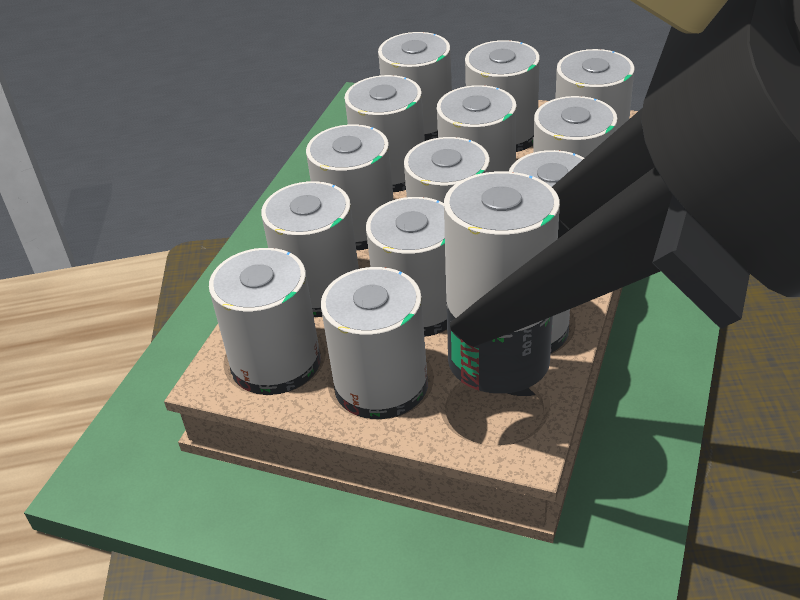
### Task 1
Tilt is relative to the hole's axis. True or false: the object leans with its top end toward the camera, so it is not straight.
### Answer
False
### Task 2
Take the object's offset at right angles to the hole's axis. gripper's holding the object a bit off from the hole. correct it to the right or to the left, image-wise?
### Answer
to the left
